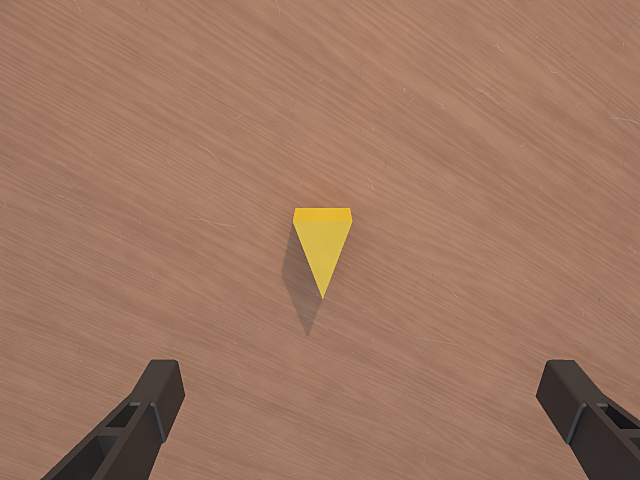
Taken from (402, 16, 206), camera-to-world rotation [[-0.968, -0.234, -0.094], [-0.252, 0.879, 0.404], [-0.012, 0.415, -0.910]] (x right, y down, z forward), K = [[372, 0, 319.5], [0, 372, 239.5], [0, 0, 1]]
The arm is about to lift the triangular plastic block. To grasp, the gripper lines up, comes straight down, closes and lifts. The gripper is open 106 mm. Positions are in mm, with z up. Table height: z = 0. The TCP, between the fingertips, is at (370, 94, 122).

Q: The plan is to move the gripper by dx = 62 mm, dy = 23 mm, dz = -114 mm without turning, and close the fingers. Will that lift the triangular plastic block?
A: No.

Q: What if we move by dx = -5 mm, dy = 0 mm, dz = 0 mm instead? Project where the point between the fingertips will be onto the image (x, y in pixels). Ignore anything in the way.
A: (377, 382)

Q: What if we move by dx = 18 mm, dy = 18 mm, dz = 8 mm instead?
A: (284, 431)

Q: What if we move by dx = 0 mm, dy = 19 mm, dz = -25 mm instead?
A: (339, 364)

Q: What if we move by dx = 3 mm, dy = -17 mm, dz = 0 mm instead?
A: (368, 331)

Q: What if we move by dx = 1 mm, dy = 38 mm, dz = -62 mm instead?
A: (324, 338)

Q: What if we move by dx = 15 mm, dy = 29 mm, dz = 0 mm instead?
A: (288, 433)
